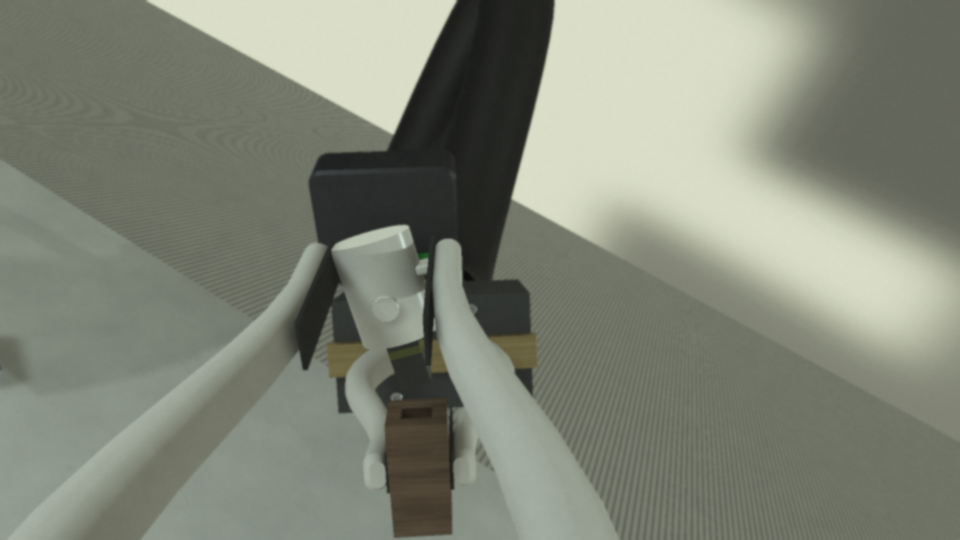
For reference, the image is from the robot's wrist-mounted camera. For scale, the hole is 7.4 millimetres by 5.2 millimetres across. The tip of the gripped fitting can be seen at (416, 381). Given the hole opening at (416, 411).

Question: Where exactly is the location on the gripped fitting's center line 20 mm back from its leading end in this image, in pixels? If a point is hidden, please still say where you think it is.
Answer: (390, 301)

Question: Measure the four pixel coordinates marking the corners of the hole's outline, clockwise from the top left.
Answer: (402, 407), (432, 405), (431, 416), (400, 418)

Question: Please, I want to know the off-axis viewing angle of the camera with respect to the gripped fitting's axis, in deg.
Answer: 65

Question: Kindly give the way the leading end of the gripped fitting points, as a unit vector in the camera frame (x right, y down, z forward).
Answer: [0.26, 0.92, 0.30]

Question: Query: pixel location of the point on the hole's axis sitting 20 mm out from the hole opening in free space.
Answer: (411, 335)

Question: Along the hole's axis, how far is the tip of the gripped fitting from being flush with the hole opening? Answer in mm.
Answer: 12 mm

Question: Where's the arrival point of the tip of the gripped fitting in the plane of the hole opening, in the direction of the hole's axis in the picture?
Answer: (419, 429)

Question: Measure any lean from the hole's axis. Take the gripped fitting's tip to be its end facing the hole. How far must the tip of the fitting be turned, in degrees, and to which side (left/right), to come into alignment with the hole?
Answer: 13 degrees, left

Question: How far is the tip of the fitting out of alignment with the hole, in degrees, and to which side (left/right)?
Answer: 13 degrees, right

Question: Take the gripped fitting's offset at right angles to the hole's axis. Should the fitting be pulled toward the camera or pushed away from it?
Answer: pushed

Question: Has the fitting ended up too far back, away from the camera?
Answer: No

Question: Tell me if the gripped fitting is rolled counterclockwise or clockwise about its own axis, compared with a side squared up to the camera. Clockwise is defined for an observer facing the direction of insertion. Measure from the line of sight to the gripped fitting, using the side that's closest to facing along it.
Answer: clockwise

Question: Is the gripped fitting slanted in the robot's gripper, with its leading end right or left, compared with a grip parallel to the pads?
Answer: right

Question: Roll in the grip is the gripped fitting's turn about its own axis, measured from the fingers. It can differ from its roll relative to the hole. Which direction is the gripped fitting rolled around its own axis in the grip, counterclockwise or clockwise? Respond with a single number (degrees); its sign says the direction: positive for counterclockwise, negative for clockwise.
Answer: 0
